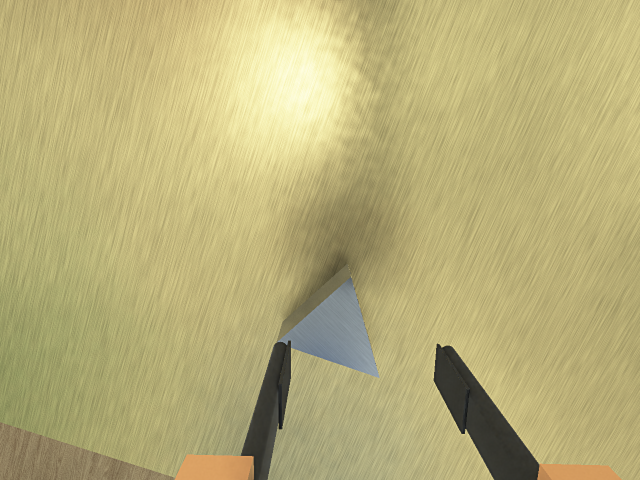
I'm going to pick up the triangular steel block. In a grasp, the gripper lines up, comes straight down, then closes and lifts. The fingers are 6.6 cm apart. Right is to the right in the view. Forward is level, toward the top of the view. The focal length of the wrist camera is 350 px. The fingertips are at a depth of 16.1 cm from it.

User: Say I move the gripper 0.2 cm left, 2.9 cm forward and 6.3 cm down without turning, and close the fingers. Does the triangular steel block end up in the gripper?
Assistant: No.

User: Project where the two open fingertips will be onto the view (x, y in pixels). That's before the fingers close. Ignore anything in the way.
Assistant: [296, 264] and [402, 266]

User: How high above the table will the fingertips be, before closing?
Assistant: 1.5 cm

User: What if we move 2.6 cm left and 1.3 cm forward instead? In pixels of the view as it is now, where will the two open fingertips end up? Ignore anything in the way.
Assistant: [233, 332] and [378, 335]

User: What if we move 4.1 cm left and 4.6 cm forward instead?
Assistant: [195, 262] and [346, 265]

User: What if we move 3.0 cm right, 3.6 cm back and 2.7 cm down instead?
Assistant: [349, 393] and [469, 395]

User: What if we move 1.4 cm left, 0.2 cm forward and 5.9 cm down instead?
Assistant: [277, 306] and [383, 309]
